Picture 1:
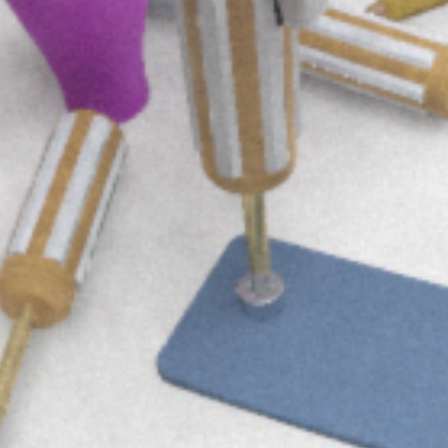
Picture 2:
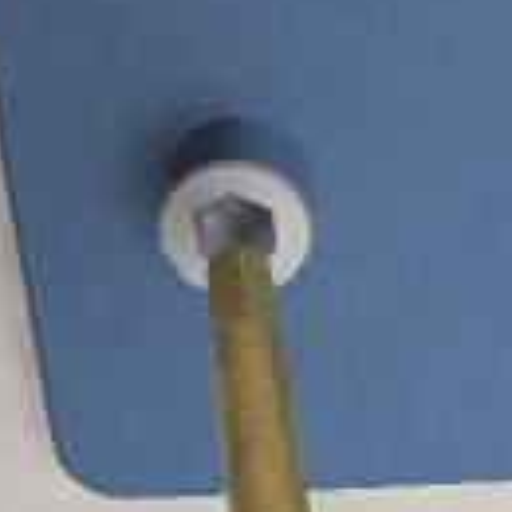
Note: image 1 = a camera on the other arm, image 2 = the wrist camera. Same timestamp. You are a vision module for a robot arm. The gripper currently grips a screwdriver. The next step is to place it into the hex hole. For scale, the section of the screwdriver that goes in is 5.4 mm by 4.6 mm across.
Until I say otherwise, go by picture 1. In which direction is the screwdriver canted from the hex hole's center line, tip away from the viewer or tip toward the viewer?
Away
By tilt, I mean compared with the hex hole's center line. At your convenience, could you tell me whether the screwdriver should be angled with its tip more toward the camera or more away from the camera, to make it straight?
Toward
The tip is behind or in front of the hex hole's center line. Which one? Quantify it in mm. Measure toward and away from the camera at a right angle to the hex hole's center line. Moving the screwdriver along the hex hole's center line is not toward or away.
0.2 mm behind
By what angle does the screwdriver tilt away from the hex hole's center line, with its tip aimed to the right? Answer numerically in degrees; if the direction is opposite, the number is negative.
-3
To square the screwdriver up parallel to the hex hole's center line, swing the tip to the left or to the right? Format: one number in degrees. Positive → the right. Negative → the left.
+3
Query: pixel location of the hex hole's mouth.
(260, 285)
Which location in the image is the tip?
(259, 266)
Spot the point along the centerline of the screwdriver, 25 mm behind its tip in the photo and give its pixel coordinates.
(254, 208)
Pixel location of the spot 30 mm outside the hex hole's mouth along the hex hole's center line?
(244, 203)
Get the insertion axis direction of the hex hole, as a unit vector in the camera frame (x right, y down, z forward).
[0.05, 0.73, 0.68]
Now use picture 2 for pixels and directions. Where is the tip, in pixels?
(237, 270)
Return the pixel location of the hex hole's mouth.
(235, 233)
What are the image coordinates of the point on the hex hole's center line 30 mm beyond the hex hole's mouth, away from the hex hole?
(212, 452)
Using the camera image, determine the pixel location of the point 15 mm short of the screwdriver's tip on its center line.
(253, 392)
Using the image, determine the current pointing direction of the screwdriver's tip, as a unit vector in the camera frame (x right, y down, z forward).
[-0.12, -0.69, 0.72]
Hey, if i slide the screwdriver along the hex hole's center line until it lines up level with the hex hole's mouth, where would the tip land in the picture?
(242, 226)
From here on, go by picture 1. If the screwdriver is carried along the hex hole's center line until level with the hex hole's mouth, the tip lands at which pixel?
(263, 284)
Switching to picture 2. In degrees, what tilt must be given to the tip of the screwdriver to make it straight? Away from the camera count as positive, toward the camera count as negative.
+4°
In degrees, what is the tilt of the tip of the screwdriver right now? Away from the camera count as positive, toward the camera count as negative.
-4°
